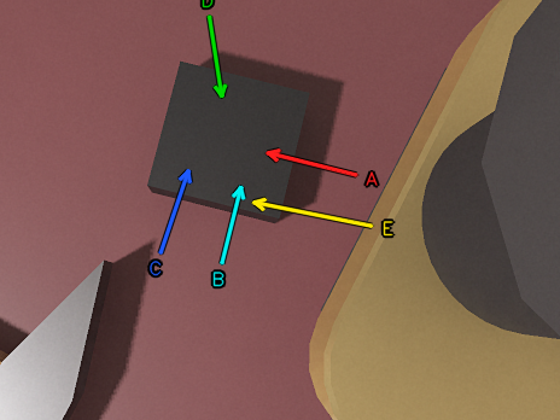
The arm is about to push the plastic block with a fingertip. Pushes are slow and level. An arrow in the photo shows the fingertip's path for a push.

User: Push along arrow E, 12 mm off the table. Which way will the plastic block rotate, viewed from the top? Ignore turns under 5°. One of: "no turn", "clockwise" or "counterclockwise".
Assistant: clockwise

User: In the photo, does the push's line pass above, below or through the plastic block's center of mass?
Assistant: Below it

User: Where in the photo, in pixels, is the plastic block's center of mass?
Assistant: (228, 144)

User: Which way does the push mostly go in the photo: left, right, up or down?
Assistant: left

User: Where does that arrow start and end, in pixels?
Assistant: From (371, 225) to (254, 202)
